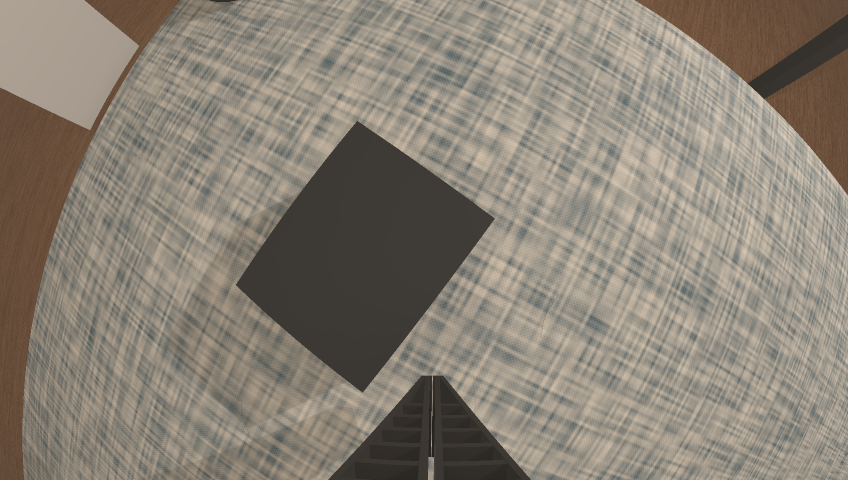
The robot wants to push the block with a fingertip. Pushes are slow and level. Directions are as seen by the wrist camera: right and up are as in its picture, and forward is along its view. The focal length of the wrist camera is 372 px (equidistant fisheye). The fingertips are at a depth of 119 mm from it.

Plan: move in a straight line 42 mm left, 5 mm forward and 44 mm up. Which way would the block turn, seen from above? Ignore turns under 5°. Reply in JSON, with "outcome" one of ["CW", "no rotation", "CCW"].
{"outcome": "CW"}

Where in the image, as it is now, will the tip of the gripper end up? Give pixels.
(310, 268)
